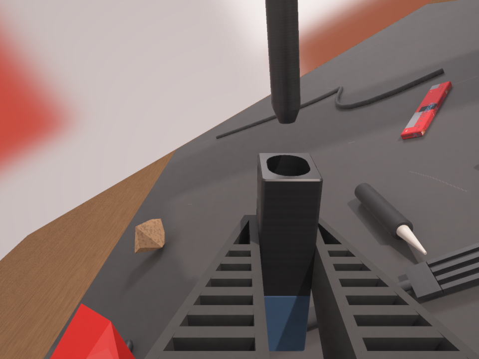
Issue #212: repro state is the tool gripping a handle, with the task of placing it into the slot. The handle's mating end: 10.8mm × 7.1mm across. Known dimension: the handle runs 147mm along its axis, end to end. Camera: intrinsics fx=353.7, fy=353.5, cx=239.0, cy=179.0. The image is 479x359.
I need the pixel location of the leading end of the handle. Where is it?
[286, 120]
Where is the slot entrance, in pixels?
[287, 164]
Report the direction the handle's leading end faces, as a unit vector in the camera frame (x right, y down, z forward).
[0.10, 0.90, 0.43]
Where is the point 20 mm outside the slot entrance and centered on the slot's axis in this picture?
[292, 87]
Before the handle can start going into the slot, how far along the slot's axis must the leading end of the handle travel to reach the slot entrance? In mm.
10 mm
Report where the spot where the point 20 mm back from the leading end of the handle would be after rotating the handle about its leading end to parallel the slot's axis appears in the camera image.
[291, 39]
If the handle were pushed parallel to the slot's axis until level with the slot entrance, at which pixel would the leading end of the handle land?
[284, 156]
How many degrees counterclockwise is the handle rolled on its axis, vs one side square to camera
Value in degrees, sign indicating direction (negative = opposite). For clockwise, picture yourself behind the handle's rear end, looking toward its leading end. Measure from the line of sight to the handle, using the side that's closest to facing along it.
+6
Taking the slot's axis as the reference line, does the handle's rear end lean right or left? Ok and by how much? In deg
Left, 6 degrees
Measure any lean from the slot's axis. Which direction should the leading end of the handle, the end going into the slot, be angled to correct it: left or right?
left
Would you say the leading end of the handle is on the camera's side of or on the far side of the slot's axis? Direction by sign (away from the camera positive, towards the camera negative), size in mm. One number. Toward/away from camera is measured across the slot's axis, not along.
+6
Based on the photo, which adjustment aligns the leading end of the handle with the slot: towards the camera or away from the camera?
Towards
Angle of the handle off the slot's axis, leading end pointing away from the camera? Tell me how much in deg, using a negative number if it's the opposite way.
+2
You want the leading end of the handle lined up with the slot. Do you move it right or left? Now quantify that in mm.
Right, 1 mm
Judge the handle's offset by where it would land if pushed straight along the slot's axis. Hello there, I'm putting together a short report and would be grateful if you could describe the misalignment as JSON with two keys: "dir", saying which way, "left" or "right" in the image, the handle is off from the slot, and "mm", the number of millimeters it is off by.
{"dir": "left", "mm": 1}
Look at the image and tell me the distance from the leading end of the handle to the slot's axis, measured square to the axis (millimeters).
6 mm
